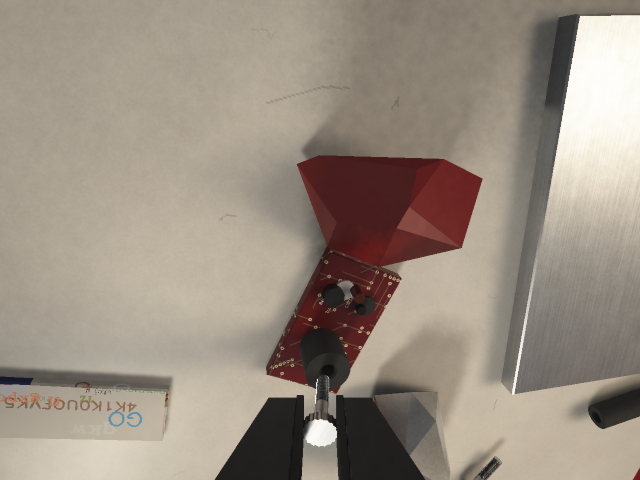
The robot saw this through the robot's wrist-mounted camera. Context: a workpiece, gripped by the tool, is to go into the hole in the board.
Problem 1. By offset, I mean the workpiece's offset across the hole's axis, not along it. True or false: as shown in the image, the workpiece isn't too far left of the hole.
False

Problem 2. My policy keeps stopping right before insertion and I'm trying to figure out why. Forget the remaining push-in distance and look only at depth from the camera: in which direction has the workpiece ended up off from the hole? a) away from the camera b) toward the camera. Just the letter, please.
a

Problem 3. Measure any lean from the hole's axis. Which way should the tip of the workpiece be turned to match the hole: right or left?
Left

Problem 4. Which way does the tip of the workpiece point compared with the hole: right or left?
Right
